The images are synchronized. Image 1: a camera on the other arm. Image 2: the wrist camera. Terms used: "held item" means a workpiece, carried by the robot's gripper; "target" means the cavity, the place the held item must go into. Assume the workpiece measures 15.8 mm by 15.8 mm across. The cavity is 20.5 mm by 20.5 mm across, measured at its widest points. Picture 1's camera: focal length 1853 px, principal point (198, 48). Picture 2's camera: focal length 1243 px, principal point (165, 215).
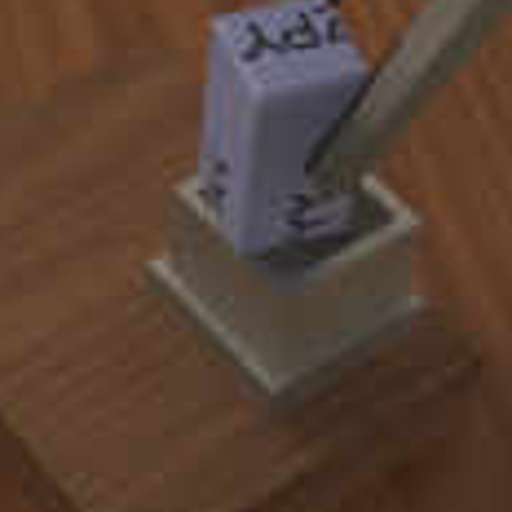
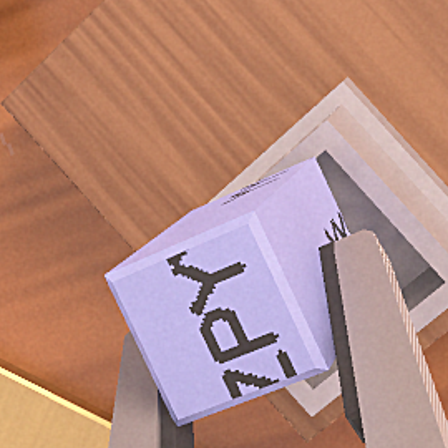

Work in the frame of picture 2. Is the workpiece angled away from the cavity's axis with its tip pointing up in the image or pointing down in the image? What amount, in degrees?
0.6° up
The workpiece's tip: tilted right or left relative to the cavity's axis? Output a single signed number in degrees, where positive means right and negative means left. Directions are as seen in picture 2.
3.2
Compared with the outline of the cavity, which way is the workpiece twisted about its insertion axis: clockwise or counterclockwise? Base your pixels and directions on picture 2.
It's twisted clockwise.
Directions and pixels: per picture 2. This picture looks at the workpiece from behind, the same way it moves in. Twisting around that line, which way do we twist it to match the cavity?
Counterclockwise.
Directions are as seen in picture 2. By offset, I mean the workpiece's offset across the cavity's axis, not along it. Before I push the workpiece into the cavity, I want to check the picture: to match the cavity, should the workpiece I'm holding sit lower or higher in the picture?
lower
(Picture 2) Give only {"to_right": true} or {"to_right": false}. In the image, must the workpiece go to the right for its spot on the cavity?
{"to_right": true}
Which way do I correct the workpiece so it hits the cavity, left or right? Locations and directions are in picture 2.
right
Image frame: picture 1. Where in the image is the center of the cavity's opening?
(297, 204)
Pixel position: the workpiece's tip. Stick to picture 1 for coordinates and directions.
(270, 203)
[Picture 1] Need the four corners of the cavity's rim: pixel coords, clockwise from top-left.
(196, 191), (305, 133), (398, 217), (288, 281)
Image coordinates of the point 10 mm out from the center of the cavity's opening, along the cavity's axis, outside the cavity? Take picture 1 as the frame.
(303, 155)
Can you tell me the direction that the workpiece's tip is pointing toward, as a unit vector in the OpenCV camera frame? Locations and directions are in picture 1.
[-0.06, 0.70, 0.71]
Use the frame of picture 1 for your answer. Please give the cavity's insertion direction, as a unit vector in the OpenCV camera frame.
[-0.06, 0.74, 0.67]
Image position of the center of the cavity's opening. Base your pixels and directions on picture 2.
(319, 272)
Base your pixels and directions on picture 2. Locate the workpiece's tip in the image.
(282, 245)
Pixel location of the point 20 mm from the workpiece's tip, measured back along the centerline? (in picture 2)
(242, 290)
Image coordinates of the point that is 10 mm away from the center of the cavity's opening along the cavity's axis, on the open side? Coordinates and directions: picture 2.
(308, 293)
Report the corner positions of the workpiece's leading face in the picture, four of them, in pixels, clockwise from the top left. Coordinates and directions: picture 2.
(202, 212), (312, 164), (365, 278), (254, 322)
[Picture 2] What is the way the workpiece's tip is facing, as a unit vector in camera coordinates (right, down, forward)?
[0.29, -0.20, 0.94]
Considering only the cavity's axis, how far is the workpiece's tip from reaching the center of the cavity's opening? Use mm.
4 mm
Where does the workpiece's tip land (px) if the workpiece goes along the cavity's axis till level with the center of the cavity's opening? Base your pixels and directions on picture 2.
(287, 238)
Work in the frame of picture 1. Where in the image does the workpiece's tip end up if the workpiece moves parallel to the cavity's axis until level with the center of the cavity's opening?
(268, 221)
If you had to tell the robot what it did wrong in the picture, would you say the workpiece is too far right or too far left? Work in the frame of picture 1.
I'd say it's too far left.
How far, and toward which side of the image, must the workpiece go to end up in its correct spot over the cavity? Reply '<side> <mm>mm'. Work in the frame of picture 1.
right 4mm
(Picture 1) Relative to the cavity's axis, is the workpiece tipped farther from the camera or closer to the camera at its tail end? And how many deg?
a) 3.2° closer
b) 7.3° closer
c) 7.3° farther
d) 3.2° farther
a
